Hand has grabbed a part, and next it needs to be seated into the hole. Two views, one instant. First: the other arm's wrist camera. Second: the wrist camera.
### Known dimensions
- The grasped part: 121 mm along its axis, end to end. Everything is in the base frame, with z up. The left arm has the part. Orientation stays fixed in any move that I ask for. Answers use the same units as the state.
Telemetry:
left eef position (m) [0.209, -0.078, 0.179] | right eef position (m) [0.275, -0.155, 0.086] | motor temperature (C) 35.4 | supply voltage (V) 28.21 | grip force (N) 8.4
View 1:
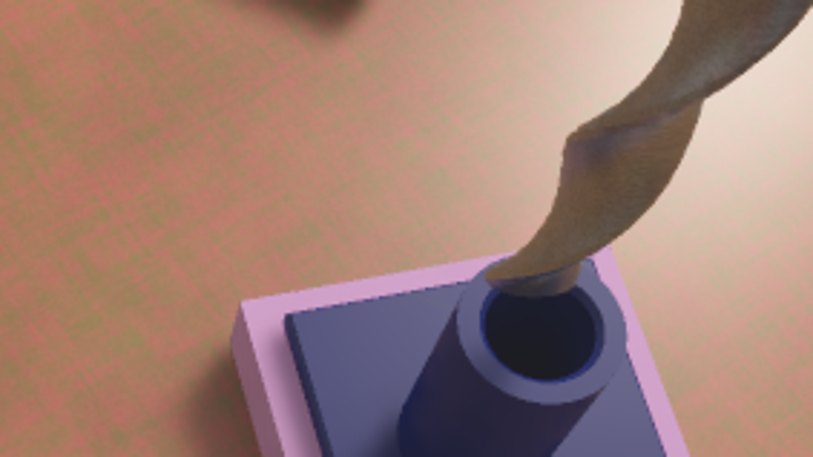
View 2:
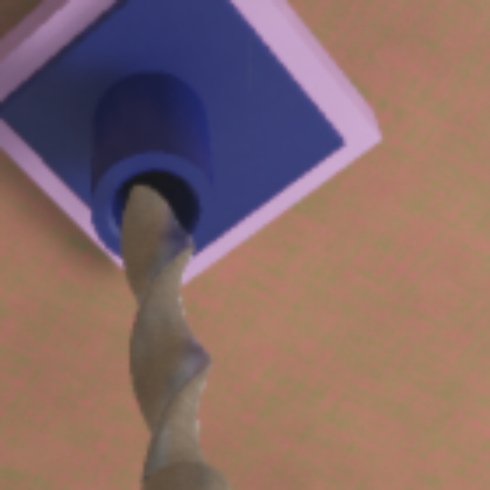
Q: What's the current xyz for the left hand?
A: [0.209, -0.078, 0.179]

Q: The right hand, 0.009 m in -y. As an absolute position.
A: [0.275, -0.164, 0.086]

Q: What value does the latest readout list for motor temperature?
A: 35.4 C
